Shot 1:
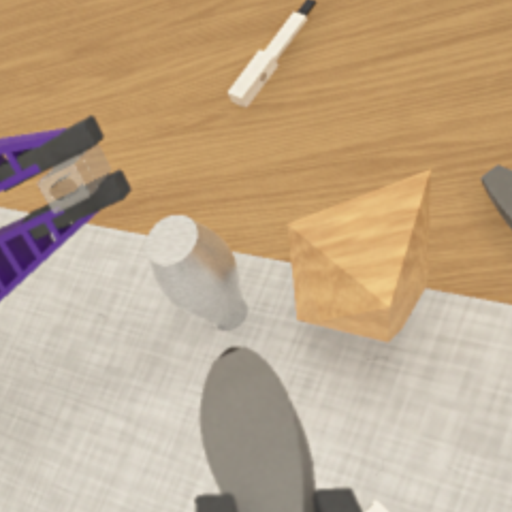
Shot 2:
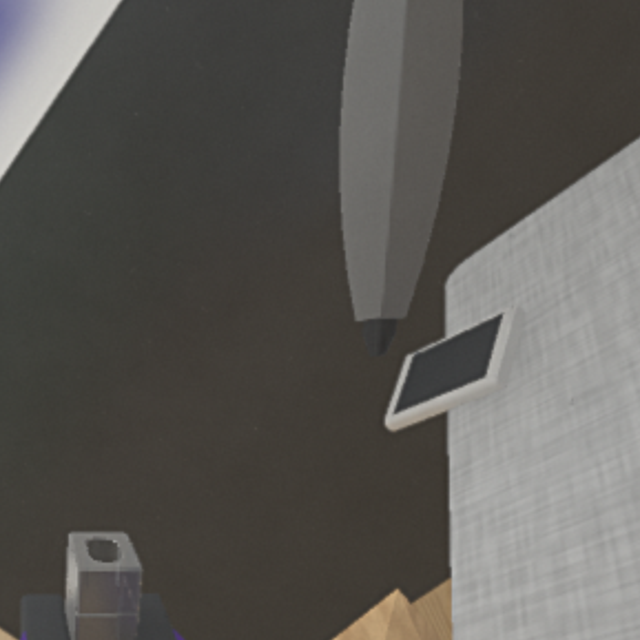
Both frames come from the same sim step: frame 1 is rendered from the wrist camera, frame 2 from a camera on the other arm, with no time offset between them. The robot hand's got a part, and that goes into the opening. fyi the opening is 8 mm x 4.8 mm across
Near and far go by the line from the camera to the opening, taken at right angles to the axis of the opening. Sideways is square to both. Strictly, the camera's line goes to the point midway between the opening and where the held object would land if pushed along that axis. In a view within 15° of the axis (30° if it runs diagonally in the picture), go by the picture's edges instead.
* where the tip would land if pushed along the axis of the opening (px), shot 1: (239, 312)
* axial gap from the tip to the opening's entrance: 22 mm
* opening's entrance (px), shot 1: (63, 190)
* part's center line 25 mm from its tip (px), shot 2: (388, 204)
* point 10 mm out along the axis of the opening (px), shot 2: (108, 487)
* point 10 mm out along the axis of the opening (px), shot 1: (51, 202)
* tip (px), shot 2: (377, 356)

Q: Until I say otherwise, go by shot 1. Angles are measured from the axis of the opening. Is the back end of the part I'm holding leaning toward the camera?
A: Yes.

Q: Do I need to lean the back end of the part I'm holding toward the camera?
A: No.

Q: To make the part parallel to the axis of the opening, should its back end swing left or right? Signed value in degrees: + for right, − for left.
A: -8

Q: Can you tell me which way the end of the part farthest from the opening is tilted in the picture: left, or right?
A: Right

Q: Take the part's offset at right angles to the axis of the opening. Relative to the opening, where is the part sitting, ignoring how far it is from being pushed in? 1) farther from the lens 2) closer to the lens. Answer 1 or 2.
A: 1

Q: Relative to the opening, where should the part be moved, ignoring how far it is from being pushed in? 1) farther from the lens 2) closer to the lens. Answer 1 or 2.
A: 2
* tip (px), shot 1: (230, 350)

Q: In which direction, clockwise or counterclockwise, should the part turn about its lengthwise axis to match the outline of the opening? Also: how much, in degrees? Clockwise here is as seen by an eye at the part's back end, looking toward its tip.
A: 0°
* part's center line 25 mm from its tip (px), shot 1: (241, 393)
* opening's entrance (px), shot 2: (104, 549)
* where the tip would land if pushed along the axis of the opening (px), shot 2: (353, 476)
